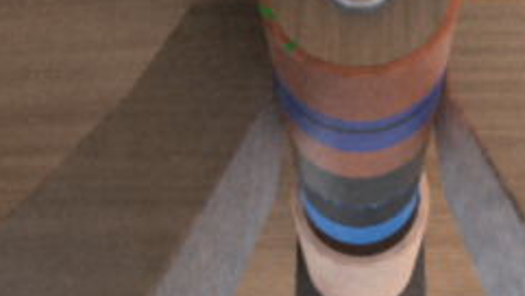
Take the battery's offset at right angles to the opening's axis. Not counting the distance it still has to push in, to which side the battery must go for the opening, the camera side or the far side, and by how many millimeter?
To the camera side, 0.9 mm.
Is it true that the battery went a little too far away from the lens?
Yes
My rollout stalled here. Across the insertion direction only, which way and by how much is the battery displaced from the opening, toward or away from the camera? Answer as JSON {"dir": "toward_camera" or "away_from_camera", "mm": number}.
{"dir": "away_from_camera", "mm": 0.9}
